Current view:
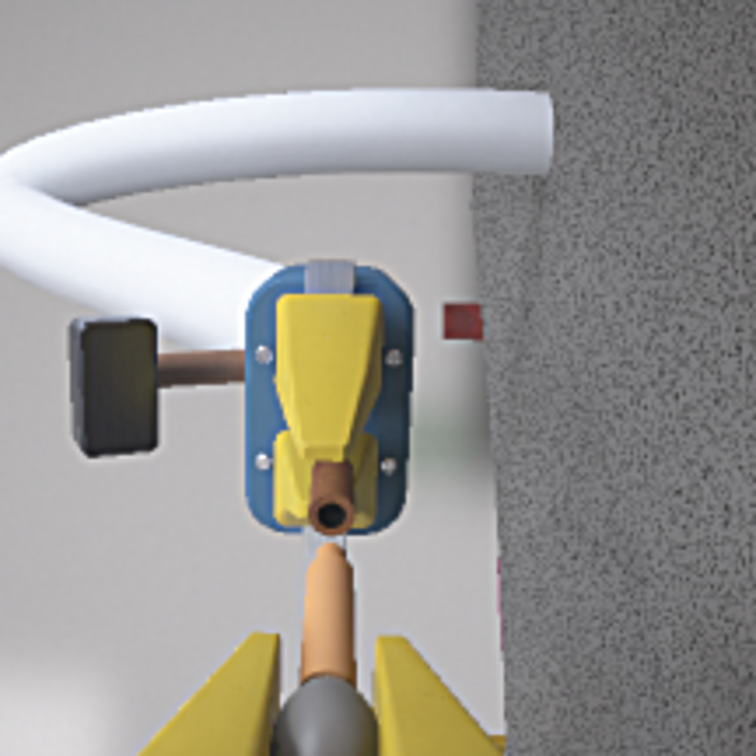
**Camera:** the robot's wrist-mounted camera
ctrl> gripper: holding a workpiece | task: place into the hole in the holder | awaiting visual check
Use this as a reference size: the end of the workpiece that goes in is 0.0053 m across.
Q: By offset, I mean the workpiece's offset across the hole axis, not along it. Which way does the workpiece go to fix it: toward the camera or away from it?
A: Away from the camera, 3 mm.
